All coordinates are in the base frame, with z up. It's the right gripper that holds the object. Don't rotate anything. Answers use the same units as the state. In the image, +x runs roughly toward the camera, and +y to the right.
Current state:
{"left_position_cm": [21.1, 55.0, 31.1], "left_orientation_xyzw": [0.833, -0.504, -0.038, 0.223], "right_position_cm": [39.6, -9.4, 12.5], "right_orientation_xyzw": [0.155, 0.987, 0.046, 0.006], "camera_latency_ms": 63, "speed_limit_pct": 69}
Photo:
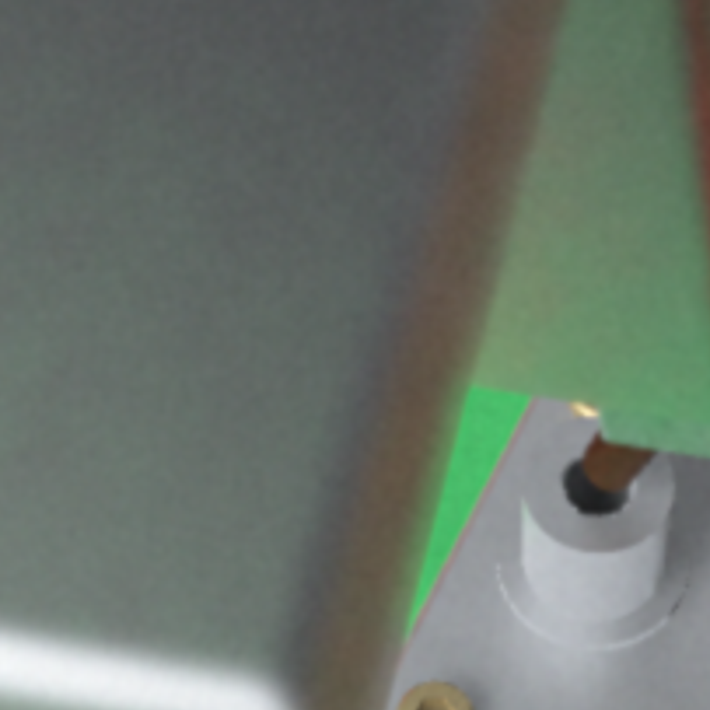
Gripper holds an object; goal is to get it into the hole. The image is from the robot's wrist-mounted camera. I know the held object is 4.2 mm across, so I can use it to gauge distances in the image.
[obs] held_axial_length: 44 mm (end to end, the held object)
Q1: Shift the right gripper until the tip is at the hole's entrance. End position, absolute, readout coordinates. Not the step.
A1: [39.5, -9.5, 12.1]
